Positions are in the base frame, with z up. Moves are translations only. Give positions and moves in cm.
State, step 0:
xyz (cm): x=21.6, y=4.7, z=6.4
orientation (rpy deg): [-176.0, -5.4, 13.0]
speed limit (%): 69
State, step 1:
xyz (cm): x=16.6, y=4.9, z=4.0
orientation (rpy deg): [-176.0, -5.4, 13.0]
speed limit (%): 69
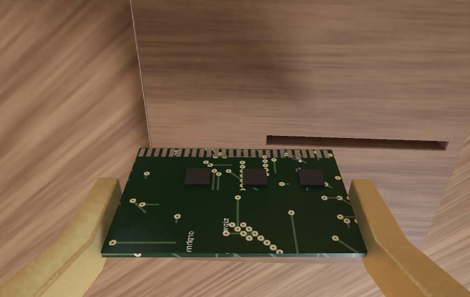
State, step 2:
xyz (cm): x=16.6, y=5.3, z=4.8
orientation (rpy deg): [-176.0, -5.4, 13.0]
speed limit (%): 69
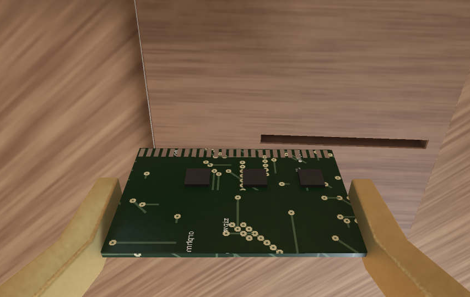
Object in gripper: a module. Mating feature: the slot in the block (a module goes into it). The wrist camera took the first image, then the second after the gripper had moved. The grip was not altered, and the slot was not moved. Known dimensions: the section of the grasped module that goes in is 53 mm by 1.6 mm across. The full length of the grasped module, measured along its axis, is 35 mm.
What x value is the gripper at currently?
16.6
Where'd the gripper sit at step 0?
x=21.6, y=4.7, z=6.4
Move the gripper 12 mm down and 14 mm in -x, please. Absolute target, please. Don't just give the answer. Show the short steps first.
Now at x=16.6, y=5.3, z=4.8
Move by x=-1.4, y=0.0, z=-1.2
x: 16.6 - 1.4 = 15.2
y: 5.3 + 0.0 = 5.3
z: 4.8 - 1.2 = 3.6
Final answer: x=15.2, y=5.3, z=3.6
